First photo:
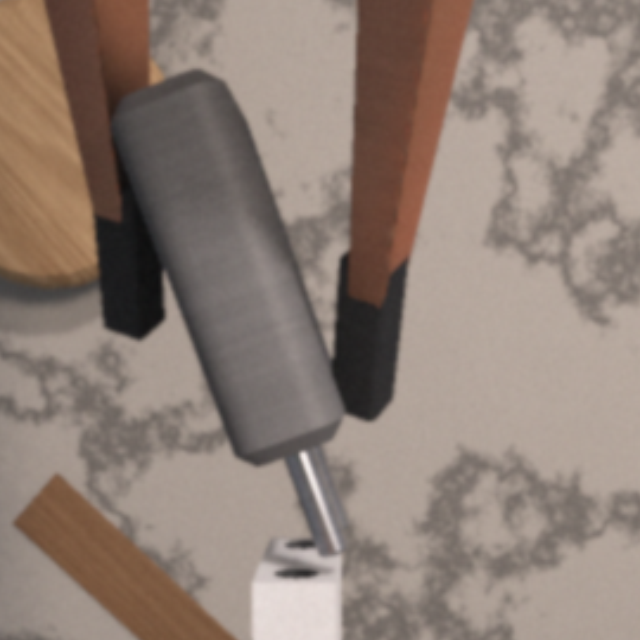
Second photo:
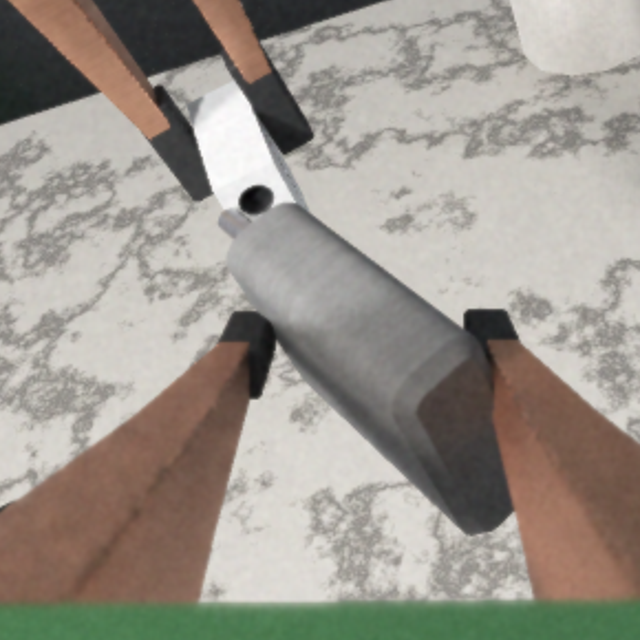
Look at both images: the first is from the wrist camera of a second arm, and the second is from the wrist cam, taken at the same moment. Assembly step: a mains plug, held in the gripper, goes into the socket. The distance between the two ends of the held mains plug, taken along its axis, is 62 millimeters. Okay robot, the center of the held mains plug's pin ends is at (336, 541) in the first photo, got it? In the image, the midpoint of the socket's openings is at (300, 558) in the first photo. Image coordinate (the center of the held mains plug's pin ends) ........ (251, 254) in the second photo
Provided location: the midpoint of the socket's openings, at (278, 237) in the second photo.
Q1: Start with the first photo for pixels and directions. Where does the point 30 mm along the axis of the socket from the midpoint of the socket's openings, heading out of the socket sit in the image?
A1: (299, 348)

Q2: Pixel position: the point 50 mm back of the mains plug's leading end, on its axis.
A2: (212, 199)

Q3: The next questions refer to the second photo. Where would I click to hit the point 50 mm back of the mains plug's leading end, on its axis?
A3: (425, 403)

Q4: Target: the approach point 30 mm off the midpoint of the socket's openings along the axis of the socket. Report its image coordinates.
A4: (319, 348)

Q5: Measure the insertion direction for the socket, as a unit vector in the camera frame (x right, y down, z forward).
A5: [-0.28, -0.59, 0.76]

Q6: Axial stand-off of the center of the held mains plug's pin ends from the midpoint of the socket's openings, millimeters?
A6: 3 mm

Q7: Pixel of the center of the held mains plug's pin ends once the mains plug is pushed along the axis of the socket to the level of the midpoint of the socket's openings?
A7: (247, 244)

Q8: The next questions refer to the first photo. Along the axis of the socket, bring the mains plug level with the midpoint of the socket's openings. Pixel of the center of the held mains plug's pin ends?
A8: (336, 561)

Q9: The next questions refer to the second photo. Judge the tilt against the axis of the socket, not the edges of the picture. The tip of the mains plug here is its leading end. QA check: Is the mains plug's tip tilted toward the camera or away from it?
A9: The tip is tilted 2° away from the camera.

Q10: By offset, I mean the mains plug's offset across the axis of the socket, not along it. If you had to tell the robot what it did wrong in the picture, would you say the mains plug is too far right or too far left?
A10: I'd say it's too far left.

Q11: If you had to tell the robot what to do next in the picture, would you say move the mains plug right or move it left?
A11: I'd say move it right.

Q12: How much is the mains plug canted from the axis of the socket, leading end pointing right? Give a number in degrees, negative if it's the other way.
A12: -20

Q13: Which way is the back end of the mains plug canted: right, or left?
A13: It's canted right.

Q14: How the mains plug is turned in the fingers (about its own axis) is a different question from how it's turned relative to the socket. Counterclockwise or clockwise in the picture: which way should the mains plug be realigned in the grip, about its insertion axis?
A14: clockwise

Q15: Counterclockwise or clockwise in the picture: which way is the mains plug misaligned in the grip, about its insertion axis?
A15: counterclockwise

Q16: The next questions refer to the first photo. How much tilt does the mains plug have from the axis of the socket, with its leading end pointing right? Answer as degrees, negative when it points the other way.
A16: 20

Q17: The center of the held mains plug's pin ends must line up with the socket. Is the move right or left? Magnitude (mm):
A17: Left, 5 mm

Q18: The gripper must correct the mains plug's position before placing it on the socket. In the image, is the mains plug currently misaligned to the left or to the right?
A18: To the right

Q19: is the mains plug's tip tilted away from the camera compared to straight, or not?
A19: no

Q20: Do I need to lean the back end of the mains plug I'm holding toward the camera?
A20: Yes.
